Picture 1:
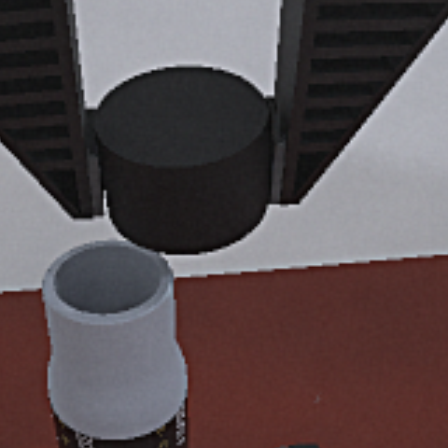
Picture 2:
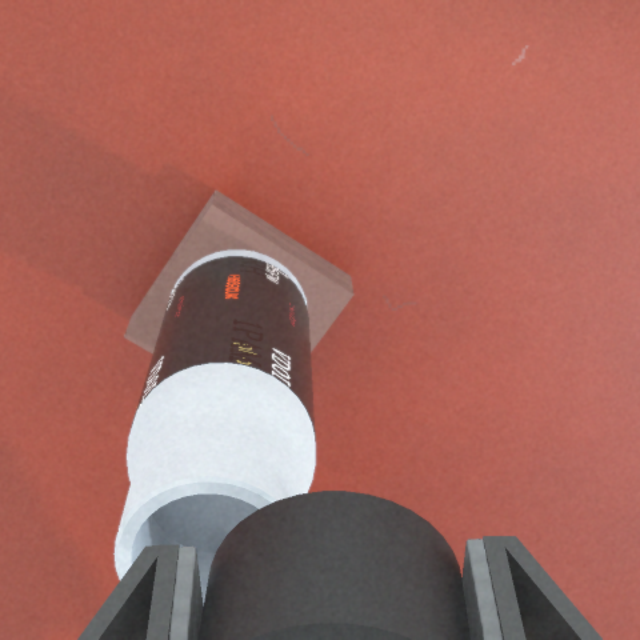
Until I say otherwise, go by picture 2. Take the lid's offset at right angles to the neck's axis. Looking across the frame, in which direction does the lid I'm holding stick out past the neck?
To the right.
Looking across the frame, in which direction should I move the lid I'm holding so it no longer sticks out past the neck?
To the left.
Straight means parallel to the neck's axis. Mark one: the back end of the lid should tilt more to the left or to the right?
right
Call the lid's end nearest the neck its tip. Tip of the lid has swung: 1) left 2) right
2
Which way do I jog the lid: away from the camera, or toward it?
away
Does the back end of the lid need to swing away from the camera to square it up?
No
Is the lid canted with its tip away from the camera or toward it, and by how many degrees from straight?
Tip toward the camera, 6°
